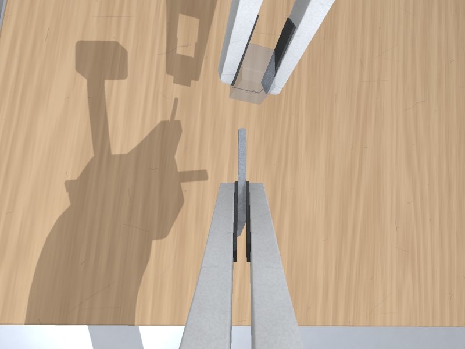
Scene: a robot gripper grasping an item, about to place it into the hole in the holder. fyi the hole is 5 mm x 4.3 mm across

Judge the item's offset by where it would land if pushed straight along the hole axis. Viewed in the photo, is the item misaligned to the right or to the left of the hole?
Left

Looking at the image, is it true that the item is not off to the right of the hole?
Yes

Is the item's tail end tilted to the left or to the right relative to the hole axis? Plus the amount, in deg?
right, 1°

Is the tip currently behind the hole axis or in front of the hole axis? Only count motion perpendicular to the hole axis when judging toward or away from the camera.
behind

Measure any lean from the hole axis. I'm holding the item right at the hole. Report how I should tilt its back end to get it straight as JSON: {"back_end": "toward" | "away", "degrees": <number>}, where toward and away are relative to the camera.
{"back_end": "away", "degrees": 11}

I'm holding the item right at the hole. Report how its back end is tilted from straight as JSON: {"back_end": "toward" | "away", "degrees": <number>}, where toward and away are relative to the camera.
{"back_end": "toward", "degrees": 11}

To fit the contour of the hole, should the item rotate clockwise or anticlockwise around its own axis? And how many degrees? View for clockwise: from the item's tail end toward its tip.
Can't tell exactly from this view: probably between 34° clockwise and 18° anticlockwise. I'd look again from closer, or from another side.

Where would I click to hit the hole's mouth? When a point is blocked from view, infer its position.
[251, 92]

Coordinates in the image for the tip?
[242, 130]

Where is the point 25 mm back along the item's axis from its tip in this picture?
[242, 172]

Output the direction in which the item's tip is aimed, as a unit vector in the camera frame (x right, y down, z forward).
[0.02, -0.86, 0.50]

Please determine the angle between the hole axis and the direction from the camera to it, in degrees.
58°

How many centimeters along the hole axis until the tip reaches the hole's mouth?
2.01 cm

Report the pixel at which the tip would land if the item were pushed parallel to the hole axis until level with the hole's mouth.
[242, 95]

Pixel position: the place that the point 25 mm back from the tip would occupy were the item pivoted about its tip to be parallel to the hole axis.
[241, 176]
